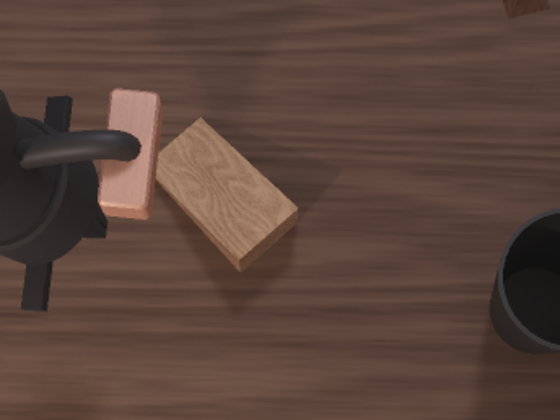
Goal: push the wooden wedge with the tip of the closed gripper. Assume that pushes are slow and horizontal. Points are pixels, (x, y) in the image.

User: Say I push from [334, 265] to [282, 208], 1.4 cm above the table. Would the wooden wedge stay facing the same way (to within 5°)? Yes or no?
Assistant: No
